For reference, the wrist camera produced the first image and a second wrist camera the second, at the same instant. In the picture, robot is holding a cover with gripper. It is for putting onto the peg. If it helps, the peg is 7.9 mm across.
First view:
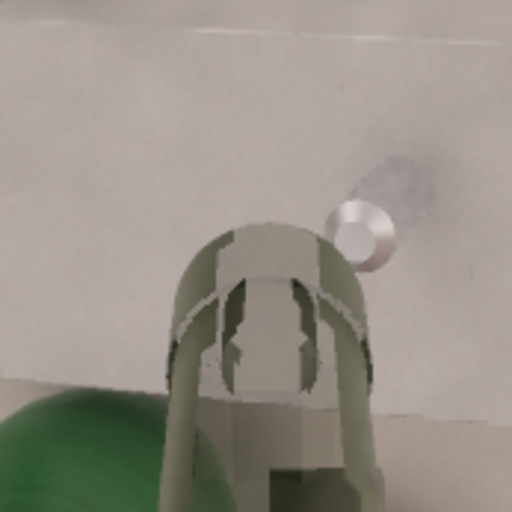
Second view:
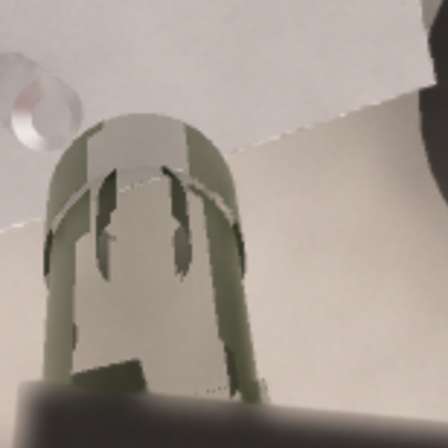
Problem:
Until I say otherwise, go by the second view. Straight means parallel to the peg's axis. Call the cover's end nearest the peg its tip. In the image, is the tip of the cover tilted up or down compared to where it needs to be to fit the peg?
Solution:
up
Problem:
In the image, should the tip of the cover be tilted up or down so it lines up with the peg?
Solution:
down
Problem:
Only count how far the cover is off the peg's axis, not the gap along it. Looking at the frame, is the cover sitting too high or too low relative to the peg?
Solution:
Too low
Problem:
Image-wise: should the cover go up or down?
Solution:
Up
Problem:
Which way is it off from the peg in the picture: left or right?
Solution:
Right
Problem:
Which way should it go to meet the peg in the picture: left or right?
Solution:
Left
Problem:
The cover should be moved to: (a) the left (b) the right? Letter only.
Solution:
a
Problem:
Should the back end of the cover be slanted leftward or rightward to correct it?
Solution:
It should be slanted rightward.
